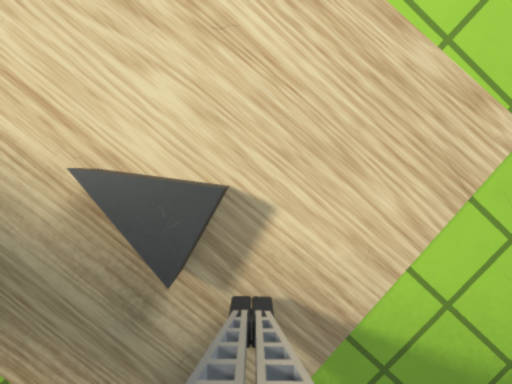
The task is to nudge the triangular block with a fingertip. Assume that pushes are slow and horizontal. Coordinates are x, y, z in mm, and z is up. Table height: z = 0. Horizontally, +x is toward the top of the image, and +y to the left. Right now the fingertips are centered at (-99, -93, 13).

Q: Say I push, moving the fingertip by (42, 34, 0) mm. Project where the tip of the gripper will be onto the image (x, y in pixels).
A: (187, 231)

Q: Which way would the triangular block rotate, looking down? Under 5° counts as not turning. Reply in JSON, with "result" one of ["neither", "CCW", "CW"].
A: {"result": "neither"}

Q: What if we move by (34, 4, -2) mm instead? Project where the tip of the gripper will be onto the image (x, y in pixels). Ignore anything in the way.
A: (244, 244)
